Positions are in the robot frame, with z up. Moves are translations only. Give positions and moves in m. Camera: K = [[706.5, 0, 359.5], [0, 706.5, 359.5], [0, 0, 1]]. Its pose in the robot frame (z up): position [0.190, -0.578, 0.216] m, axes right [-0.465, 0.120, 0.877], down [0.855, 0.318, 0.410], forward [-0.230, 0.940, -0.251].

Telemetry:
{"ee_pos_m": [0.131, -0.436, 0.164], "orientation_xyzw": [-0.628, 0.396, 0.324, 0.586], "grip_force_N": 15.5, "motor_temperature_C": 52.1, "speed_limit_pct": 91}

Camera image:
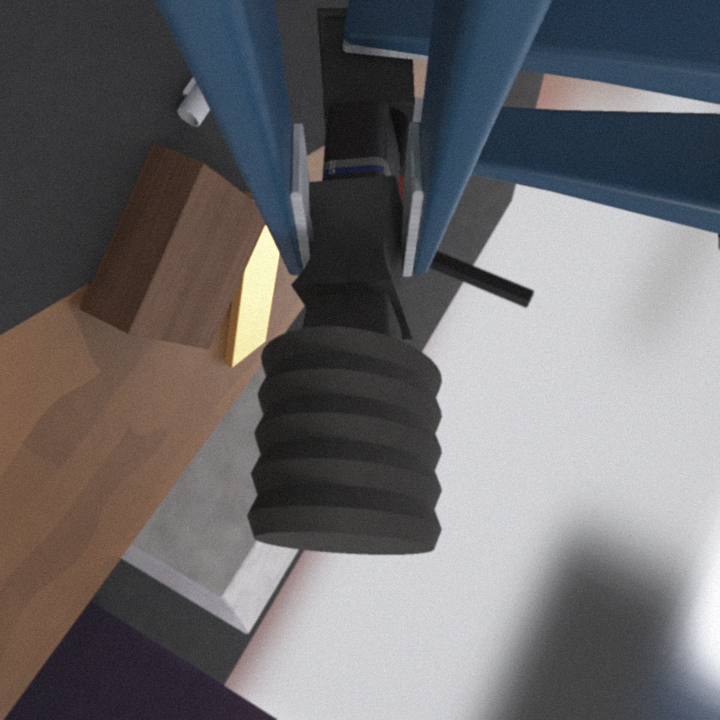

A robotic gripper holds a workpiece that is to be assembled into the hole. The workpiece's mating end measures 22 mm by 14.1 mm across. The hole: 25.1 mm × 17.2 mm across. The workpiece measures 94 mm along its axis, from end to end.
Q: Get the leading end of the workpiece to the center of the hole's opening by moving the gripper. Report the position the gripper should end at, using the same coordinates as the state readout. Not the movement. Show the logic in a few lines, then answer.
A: Now at [0.131, -0.436, 0.164]
Move by [-0.001, 0.007, -0.001]
x: 0.131 - 0.001 = 0.130
y: -0.436 + 0.007 = -0.429
z: 0.164 - 0.001 = 0.163
Final answer: [0.130, -0.429, 0.163]
